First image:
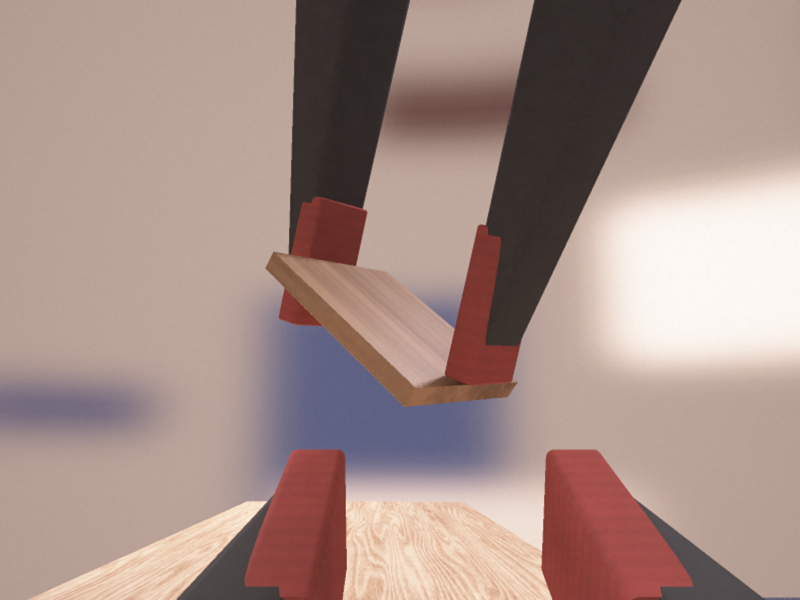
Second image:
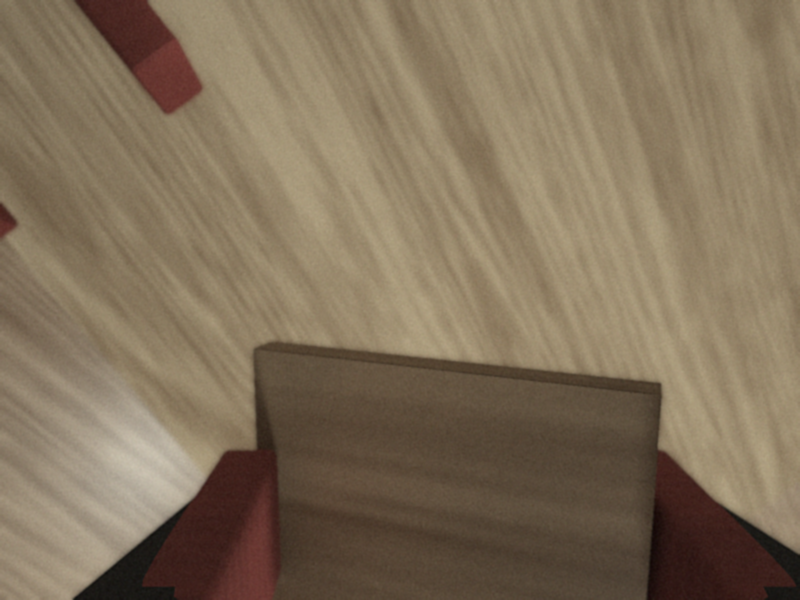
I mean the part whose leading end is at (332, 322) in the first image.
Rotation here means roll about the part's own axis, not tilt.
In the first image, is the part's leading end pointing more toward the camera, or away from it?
Toward
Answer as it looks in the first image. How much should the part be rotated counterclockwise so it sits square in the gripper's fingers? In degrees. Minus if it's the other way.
21
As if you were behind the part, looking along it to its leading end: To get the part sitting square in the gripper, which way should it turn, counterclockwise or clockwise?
Clockwise
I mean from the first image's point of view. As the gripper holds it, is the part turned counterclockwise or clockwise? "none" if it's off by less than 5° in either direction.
Clockwise
